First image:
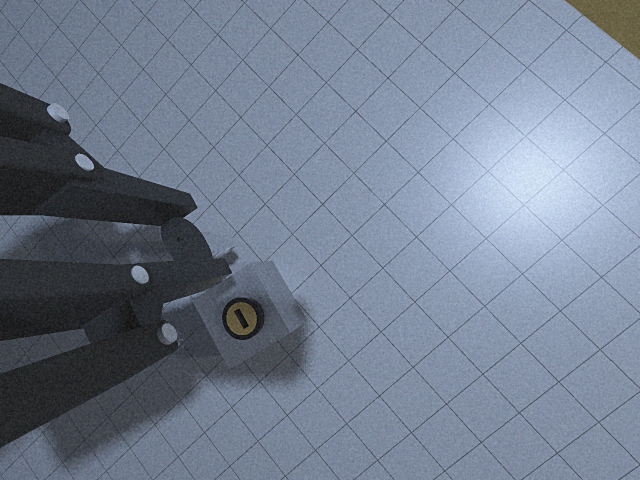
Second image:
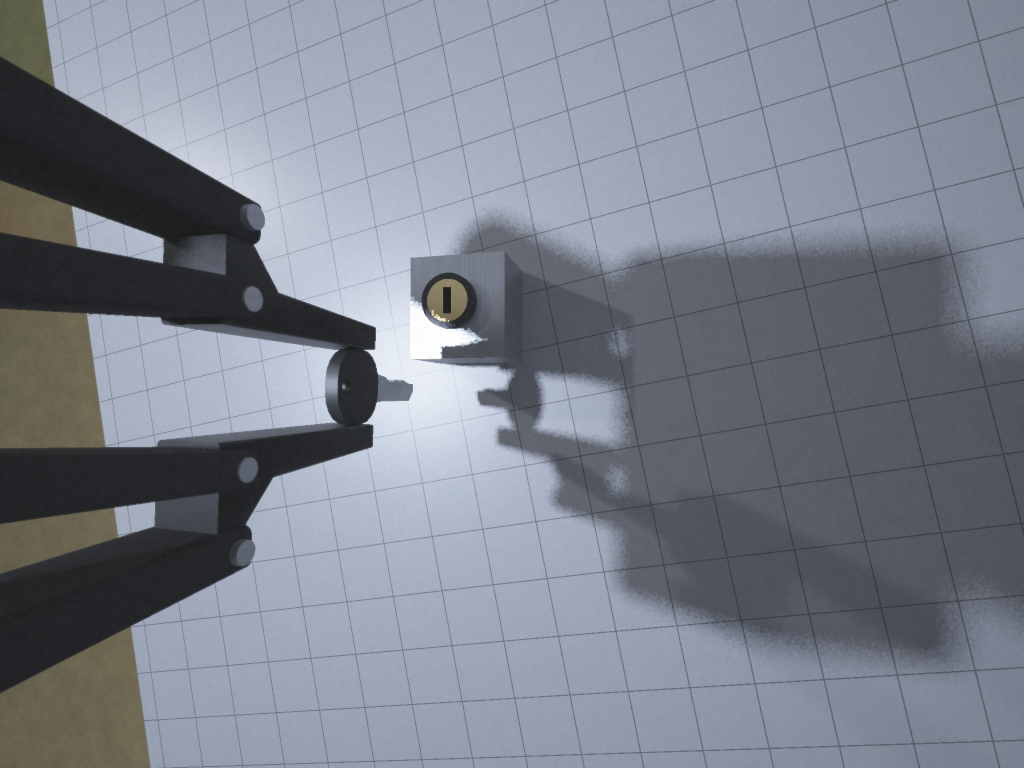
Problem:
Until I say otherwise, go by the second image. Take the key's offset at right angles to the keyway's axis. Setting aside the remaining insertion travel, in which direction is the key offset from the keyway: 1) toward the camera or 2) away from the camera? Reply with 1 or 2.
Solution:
2

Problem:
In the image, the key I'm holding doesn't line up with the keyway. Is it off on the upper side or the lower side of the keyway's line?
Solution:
lower

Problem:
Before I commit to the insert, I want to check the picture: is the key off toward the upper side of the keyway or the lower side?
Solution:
It's off toward the lower side in the picture.
